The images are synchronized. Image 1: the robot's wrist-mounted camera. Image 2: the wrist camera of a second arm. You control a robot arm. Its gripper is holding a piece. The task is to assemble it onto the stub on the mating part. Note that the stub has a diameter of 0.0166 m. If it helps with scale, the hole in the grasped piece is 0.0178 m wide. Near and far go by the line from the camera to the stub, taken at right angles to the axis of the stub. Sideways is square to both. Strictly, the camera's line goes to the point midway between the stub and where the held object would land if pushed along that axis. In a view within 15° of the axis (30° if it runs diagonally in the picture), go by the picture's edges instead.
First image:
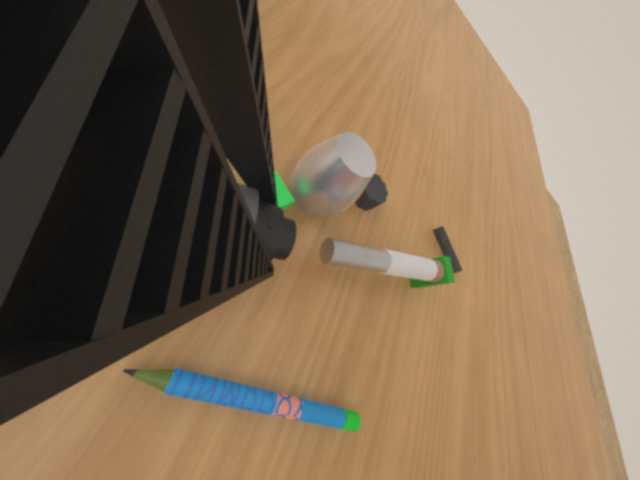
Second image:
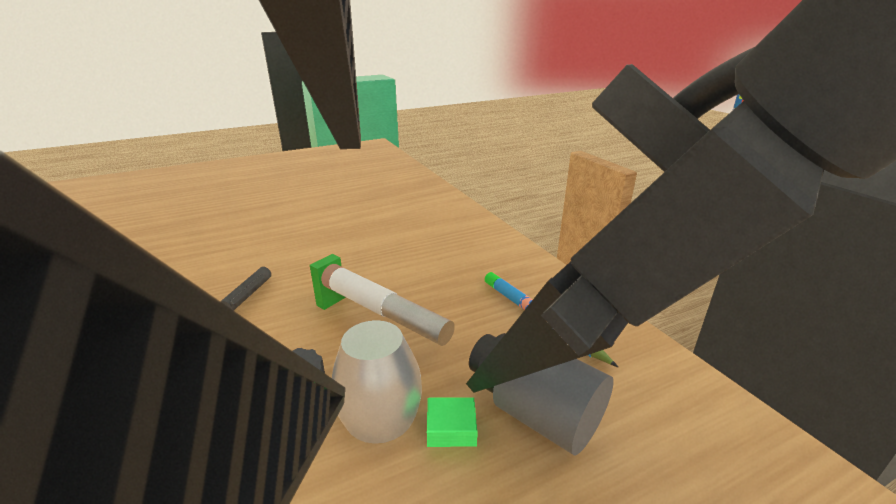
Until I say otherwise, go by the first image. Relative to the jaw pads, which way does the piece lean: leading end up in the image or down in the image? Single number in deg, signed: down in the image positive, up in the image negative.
3
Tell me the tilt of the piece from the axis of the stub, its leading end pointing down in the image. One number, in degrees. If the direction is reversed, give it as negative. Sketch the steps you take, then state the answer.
Leading end at [287, 239]
10 mm back along its center line: [270, 235]
If it were straight, that would be at [270, 236]
The difference has a component of 1.0 px up in the image
At about 1.85 px/mm, that's 1.0 / 1.85 = 0.5 mm
Its back end leans asin(0.5 / 10) = 3° that way, so its leading end points down in the image
=> 3
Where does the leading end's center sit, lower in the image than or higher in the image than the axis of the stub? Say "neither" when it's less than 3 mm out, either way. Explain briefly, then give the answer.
Leading end at [287, 239], stub at [326, 250]
Gap along the axis ≈ 26.9 mm
Pushed straight on, it lands at [327, 247]
Its miss has a component of 3.1 px up in the image
Scale that way ≈ 1.62 px/mm
Offset = 3.1 / 1.62 = 1.9 mm
=> neither
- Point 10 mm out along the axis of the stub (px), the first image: [312, 248]
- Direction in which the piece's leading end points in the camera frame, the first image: [0.85, 0.23, 0.48]
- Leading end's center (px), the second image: [481, 352]
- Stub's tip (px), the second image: [446, 333]
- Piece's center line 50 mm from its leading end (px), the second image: [558, 395]
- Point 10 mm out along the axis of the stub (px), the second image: [459, 339]
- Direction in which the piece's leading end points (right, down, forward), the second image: [-0.74, -0.32, 0.59]
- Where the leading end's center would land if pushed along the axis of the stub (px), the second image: [444, 333]
